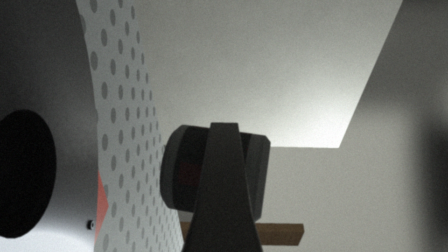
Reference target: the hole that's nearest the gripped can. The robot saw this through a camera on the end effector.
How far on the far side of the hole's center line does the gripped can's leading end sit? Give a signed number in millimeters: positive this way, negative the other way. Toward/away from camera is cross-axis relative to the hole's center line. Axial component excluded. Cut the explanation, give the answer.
+16
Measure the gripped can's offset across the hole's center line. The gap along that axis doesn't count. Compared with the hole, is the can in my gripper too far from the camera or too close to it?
It's too far from the camera.
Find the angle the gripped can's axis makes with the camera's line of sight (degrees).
73.6°
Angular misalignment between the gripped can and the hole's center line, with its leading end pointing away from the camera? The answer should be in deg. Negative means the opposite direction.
+7.7
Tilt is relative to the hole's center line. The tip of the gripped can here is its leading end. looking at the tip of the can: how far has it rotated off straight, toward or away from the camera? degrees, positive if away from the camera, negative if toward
+7.7°
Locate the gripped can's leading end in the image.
[172, 165]
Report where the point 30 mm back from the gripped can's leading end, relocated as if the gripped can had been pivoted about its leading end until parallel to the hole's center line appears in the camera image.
[261, 166]
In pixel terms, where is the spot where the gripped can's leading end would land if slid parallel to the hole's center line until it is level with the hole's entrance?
[53, 163]
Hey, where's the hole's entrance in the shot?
[24, 172]
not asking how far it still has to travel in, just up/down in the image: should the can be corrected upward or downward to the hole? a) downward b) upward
a
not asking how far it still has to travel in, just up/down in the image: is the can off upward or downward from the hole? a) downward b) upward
b
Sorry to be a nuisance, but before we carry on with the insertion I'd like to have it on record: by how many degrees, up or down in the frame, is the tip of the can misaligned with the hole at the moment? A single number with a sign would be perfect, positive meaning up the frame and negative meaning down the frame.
+7.5°
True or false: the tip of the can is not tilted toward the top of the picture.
False
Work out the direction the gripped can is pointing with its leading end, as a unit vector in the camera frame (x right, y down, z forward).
[-0.98, -0.13, 0.15]
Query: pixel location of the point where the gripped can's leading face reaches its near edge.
[161, 163]
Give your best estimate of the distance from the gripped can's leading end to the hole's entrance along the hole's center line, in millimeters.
40 mm
